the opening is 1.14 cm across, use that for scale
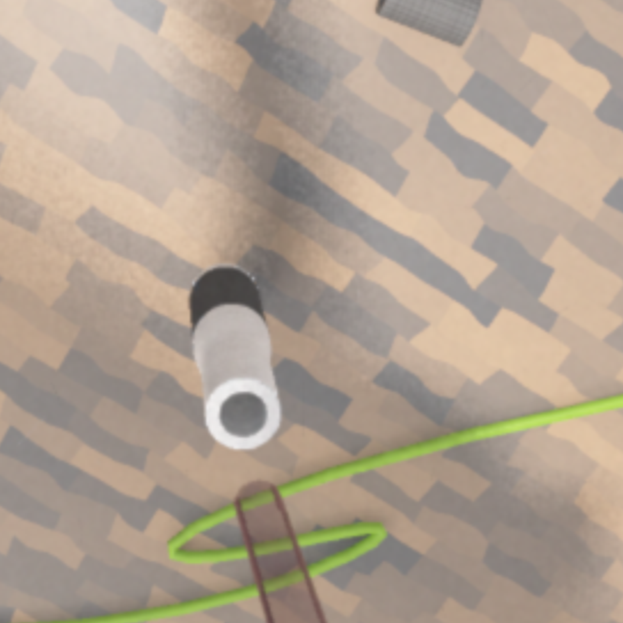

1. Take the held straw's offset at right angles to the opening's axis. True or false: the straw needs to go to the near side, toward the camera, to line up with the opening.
True
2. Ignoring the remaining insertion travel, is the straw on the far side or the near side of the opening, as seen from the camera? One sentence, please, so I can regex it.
It is on the far side.
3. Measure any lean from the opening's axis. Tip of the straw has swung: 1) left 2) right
1
